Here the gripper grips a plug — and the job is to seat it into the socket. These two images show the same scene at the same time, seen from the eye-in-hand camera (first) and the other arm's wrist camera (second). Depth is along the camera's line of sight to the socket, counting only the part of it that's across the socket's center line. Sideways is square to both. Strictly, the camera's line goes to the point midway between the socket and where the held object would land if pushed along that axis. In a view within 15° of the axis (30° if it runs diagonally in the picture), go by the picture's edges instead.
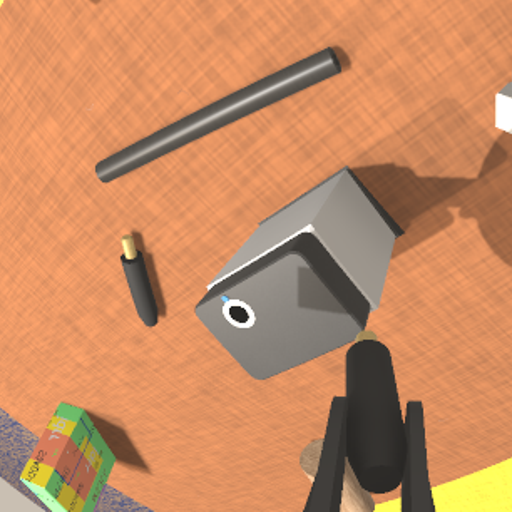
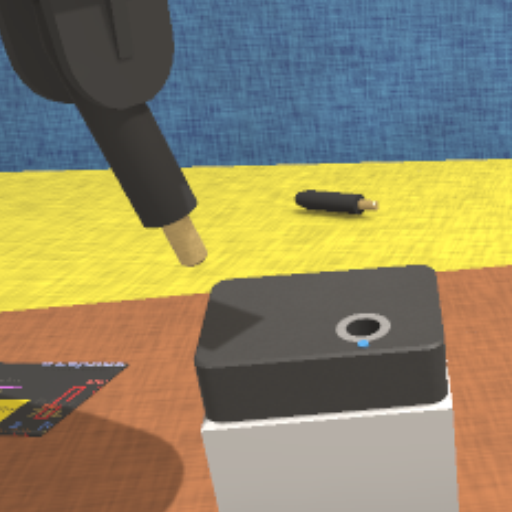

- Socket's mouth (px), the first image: (238, 314)
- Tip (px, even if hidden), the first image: (366, 337)
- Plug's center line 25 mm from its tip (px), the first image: (371, 390)
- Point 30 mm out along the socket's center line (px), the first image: (193, 380)
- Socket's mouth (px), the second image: (363, 327)
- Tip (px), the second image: (196, 261)
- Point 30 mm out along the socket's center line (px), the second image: (345, 173)
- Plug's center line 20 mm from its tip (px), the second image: (147, 170)
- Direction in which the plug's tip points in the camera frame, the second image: [0.27, 0.78, 0.56]
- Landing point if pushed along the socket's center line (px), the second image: (201, 285)
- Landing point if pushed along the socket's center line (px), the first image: (369, 326)

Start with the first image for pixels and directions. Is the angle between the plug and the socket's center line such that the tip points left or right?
Left

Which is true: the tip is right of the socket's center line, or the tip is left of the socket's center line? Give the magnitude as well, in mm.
34 mm right

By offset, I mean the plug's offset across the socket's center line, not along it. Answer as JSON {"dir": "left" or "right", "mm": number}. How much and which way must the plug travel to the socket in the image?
{"dir": "left", "mm": 34}

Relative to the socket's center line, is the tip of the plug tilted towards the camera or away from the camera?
Away

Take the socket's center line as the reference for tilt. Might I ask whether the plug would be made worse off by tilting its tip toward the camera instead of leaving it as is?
No

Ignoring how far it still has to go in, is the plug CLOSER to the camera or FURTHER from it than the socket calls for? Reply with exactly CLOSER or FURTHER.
CLOSER

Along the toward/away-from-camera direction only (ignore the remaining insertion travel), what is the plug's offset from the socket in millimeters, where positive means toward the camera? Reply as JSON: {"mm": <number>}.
{"mm": 17}
